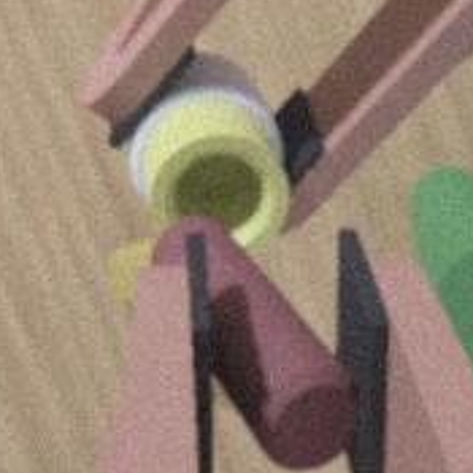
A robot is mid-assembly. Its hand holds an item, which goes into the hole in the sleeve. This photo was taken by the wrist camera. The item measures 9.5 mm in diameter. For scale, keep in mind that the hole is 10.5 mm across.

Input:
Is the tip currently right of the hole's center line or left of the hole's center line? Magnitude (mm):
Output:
Left, 4.7 mm
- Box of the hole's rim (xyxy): [174, 157, 264, 242]
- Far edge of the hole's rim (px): x=230, y=240

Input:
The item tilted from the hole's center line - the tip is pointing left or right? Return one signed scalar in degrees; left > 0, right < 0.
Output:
12

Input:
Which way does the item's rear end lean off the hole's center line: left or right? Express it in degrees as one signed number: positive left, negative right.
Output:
-12
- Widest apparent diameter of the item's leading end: 70 px
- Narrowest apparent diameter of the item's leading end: 60 px
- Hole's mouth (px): x=219, y=200
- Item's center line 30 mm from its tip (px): x=304, y=409
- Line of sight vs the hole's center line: 26°
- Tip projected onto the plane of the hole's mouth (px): x=180, y=214
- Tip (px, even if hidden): x=189, y=253
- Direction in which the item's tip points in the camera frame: [-0.29, -0.22, 0.93]
